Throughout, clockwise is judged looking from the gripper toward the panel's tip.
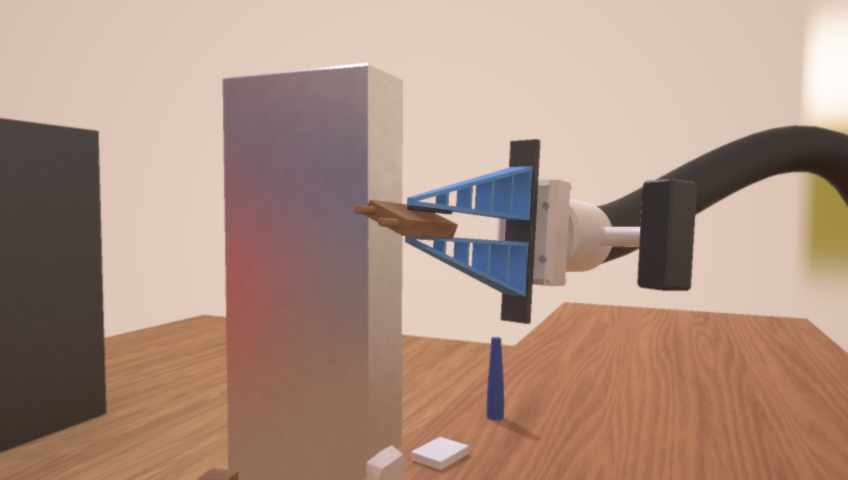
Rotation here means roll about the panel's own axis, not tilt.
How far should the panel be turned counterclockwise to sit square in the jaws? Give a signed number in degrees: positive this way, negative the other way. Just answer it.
-20
